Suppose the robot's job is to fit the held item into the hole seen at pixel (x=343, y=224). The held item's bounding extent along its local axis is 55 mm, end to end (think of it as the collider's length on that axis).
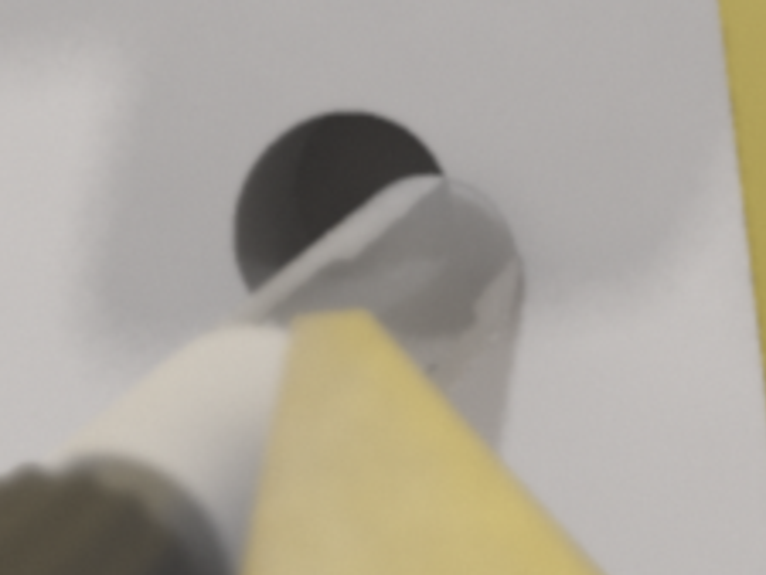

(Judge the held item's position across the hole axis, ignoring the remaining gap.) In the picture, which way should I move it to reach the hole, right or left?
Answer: left
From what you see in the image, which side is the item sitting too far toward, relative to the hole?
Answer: The right
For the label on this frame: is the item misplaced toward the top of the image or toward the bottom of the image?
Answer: Bottom
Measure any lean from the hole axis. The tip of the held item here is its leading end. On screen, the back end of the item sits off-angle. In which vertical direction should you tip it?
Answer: Up
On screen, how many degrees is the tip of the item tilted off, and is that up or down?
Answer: 7°, up
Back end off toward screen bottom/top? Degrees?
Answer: Toward screen bottom, 7°
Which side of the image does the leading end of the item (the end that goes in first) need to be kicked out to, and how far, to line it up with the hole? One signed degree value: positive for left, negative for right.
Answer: 11°
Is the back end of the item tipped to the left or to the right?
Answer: left
